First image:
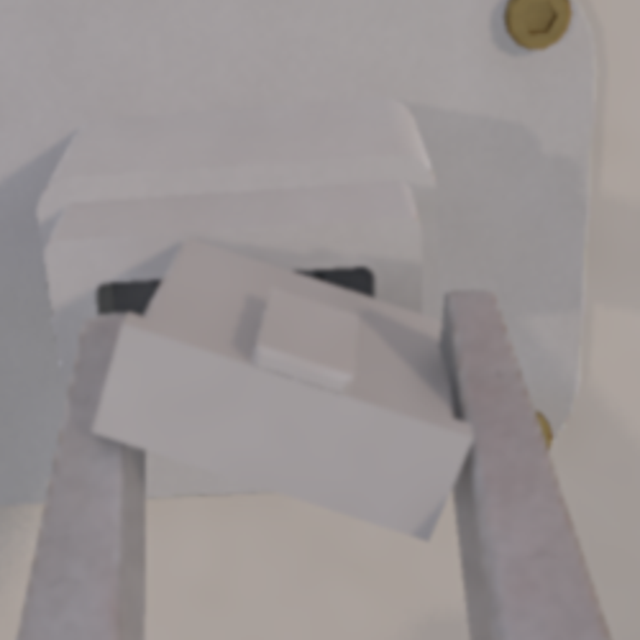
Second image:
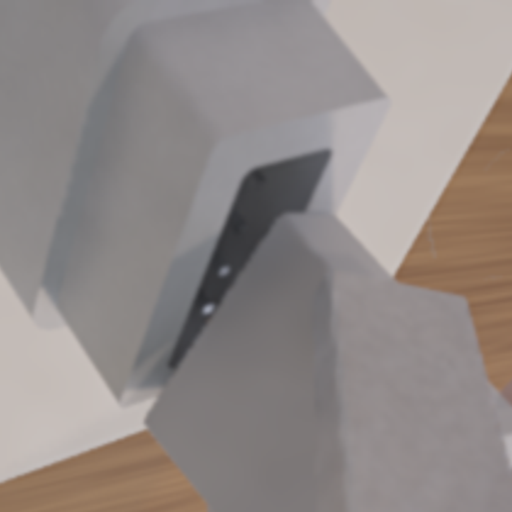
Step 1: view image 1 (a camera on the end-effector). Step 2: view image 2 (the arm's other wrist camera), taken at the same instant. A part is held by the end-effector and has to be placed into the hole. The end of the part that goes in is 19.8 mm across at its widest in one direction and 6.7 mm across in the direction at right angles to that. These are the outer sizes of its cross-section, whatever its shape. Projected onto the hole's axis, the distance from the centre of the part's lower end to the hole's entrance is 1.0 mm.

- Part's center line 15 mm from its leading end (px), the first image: [286, 395]
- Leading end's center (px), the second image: [234, 321]
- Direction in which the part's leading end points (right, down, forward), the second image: [-0.59, -0.75, 0.31]
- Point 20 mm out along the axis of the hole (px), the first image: [226, 440]
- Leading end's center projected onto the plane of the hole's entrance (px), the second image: [226, 310]
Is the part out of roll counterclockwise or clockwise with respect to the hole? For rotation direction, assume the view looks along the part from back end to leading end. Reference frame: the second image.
Clockwise
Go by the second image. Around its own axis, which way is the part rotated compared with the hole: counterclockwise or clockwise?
Clockwise
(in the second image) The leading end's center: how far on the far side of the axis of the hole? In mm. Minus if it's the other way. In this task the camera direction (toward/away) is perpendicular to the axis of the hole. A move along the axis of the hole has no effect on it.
3.9
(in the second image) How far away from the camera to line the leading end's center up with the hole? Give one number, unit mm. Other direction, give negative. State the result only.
-3.9
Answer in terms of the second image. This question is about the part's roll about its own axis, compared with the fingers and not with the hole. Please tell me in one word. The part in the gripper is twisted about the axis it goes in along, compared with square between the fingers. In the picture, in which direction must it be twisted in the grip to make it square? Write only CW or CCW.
CCW
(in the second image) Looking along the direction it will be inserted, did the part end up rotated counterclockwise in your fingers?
No
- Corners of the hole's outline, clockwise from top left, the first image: [93, 283], [374, 265], [376, 359], [105, 375]
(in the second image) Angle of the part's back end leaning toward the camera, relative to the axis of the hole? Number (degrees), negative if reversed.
1
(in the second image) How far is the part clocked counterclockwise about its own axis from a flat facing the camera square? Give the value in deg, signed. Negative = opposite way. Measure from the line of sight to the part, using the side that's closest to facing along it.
30
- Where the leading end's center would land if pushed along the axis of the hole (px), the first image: [301, 315]
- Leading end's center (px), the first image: [301, 320]
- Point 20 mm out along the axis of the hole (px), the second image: [408, 495]
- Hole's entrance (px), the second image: [244, 266]
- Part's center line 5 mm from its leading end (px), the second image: [276, 369]
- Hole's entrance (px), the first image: [236, 321]
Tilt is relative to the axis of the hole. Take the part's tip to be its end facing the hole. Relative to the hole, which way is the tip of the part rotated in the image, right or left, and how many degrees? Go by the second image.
Left, 5 degrees
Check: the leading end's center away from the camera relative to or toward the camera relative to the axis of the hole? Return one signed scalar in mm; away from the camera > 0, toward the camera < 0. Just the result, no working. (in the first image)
-0.6
